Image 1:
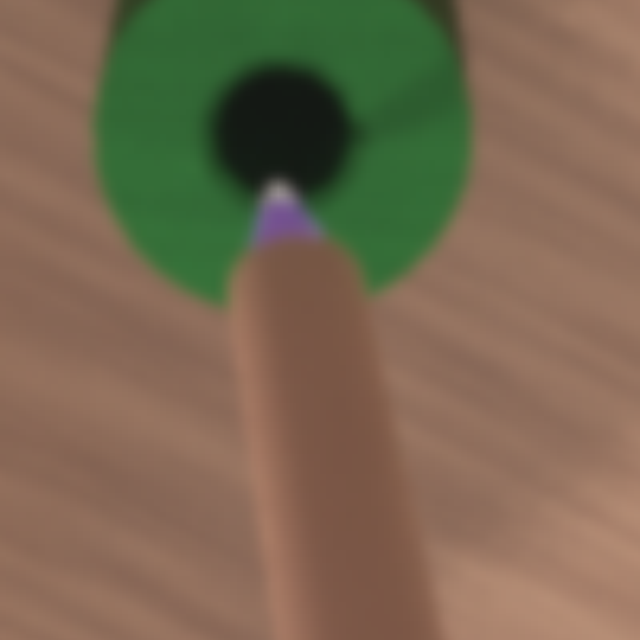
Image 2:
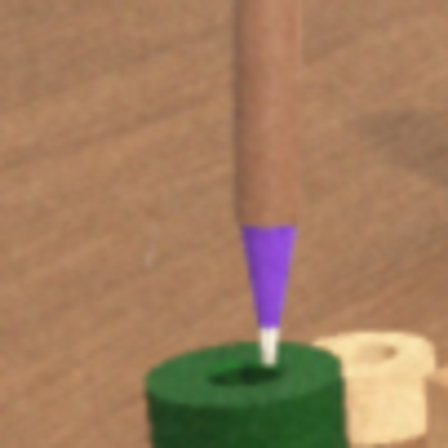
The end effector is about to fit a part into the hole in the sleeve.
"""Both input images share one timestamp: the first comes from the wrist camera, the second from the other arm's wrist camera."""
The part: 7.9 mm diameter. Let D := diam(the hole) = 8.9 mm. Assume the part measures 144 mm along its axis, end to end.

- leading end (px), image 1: (277, 190)
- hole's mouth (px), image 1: (283, 137)
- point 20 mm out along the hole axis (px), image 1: (279, 236)
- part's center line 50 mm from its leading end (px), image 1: (343, 546)
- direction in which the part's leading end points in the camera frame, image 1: [-0.13, -0.40, 0.91]
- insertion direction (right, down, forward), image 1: [-0.05, -0.34, 0.94]
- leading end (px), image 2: (268, 362)
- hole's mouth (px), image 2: (244, 372)
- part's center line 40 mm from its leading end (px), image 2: (266, 27)
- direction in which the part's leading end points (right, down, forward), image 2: [-0.02, 0.98, 0.22]
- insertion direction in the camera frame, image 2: [0.05, 0.95, 0.30]
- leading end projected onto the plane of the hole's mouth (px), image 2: (269, 371)
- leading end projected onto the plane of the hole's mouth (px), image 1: (277, 184)

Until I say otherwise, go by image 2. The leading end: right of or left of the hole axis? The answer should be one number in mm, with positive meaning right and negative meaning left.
3

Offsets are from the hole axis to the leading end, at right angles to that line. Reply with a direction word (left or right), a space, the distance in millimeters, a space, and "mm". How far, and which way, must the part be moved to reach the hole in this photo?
left 3 mm

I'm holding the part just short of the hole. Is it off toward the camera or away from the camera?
It's off toward the camera.

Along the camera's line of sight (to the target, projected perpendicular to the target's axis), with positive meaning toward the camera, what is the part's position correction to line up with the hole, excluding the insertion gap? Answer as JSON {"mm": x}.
{"mm": -1}

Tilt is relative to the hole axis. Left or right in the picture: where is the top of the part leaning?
Right

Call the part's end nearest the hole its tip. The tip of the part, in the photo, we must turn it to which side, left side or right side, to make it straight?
right

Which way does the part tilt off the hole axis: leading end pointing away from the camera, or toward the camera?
toward

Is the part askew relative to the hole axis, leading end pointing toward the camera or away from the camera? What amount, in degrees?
toward, 4°
